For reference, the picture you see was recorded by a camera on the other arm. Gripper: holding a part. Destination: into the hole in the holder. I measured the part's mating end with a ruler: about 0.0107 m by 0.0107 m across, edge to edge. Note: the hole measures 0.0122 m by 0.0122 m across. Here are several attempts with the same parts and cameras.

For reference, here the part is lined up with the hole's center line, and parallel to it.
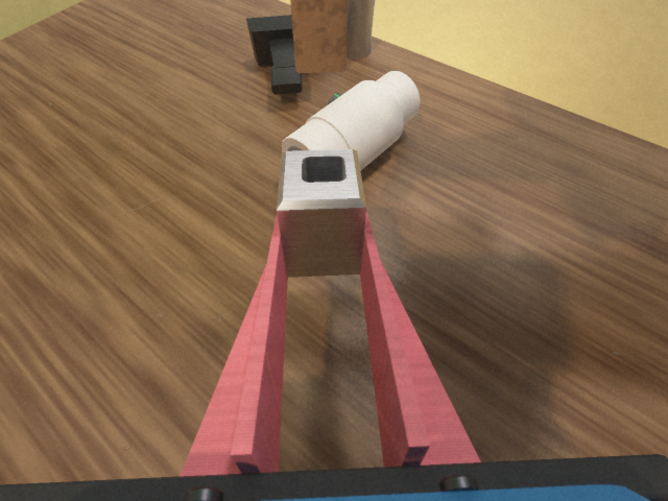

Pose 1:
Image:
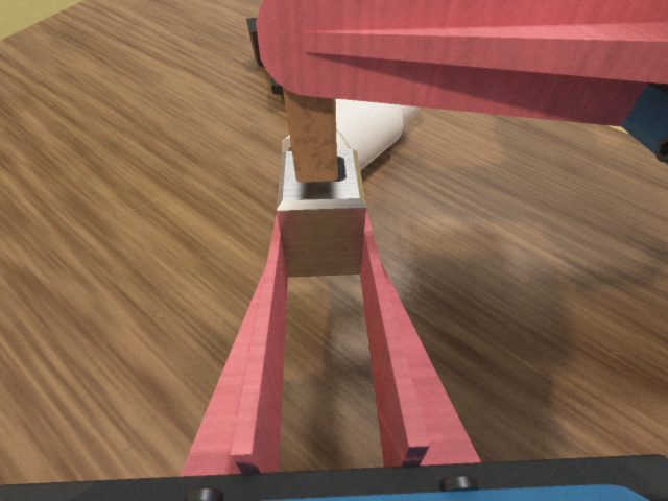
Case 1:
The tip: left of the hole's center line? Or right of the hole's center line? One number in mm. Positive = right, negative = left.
-1.9
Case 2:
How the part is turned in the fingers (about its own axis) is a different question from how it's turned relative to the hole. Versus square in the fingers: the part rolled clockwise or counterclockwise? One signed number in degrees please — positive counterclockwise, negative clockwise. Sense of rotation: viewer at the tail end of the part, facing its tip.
0
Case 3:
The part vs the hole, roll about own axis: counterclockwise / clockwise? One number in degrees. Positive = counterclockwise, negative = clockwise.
-1

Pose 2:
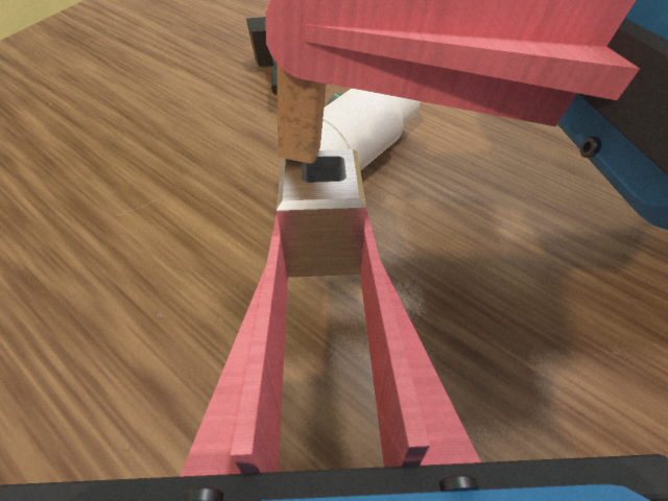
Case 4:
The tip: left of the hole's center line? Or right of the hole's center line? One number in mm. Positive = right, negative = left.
-6.5
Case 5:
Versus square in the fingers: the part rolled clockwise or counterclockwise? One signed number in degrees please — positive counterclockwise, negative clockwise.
-13
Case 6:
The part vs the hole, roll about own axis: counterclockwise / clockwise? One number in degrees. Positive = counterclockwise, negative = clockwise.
-13

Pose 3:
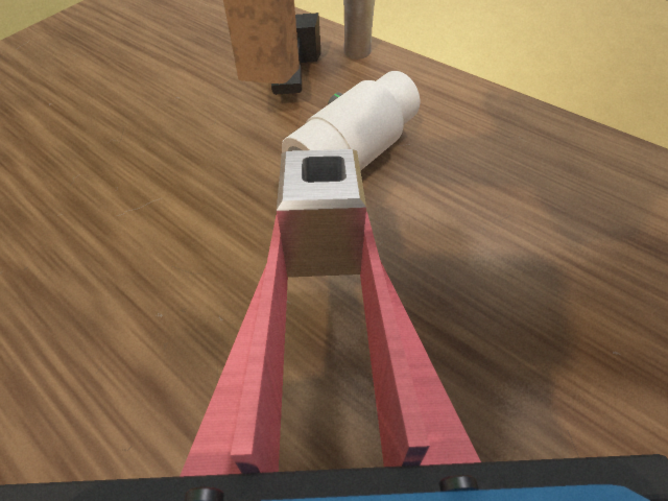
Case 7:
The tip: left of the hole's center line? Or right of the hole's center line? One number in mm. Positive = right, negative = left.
-11.2
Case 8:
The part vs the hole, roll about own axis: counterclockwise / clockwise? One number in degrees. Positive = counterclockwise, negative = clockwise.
-17

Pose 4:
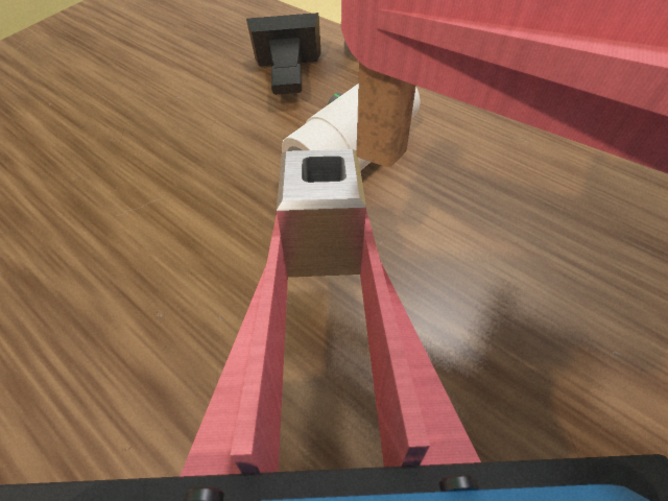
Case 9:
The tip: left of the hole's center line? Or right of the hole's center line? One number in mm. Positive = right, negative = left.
15.6
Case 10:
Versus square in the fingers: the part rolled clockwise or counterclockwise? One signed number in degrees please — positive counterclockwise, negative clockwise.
-4

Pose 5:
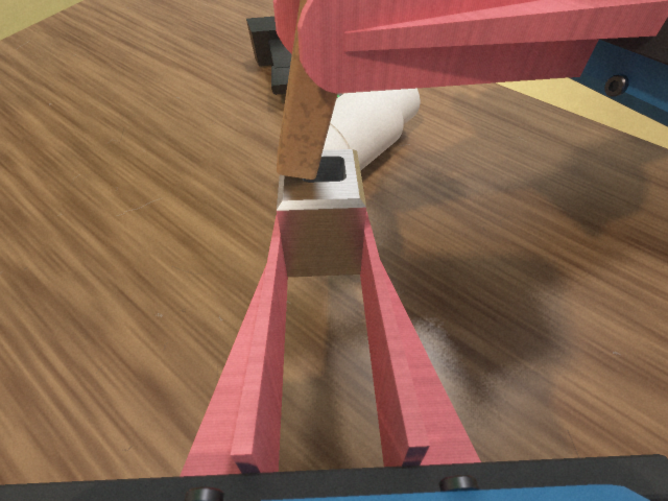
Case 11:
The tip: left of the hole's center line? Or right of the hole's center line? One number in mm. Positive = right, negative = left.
-7.5
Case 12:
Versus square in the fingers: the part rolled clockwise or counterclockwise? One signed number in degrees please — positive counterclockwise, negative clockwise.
-16
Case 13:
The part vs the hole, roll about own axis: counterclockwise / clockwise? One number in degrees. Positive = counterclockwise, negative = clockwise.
2

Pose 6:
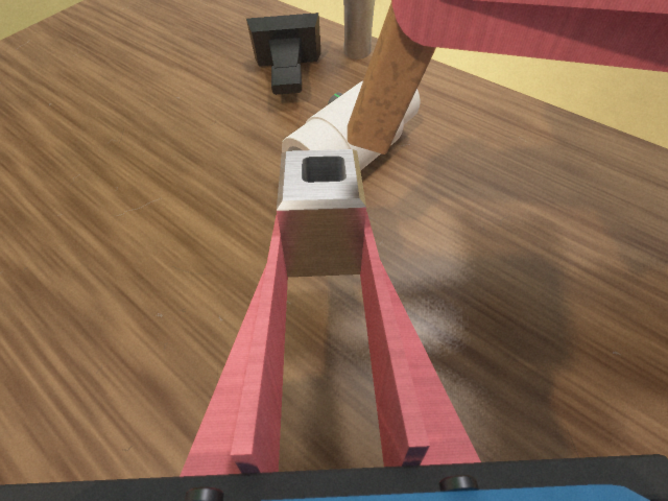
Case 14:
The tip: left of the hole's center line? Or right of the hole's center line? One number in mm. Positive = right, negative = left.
11.4
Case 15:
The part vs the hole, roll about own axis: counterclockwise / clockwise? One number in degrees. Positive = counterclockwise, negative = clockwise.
-4

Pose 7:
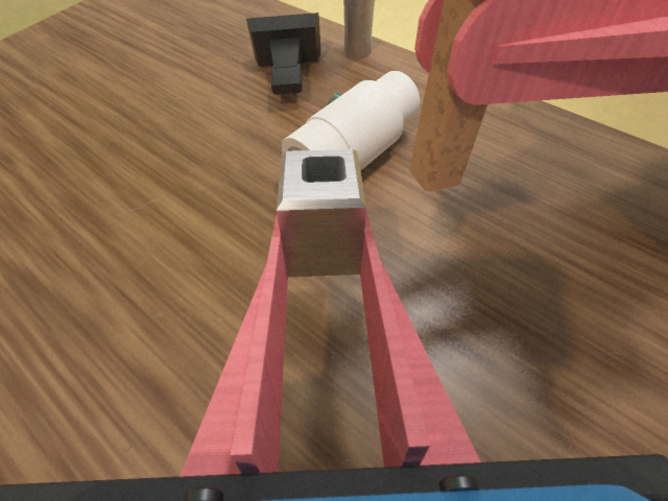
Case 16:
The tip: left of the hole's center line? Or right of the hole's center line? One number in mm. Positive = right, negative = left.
30.3
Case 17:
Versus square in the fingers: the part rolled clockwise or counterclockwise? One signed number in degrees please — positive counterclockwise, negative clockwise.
0
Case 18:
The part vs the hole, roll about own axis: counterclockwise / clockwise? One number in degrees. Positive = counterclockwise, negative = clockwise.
15
